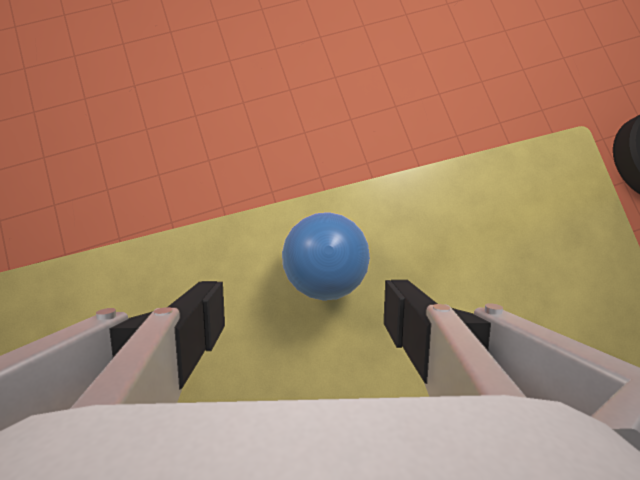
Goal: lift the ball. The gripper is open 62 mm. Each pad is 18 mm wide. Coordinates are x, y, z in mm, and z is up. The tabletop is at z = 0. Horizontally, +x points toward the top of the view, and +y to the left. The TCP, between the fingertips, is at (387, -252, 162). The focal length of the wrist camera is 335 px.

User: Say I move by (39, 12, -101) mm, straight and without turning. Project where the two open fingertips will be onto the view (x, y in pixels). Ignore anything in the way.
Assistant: (243, 243) and (331, 242)

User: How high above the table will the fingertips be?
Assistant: 61 mm

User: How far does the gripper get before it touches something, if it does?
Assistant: About 101 mm

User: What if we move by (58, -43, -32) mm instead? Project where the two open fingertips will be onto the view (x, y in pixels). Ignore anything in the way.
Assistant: (328, 186) and (447, 187)

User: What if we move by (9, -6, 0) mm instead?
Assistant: (241, 279) and (398, 277)

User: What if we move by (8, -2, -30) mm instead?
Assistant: (244, 284) and (372, 283)

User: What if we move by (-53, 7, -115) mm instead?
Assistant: (249, 377) and (338, 376)
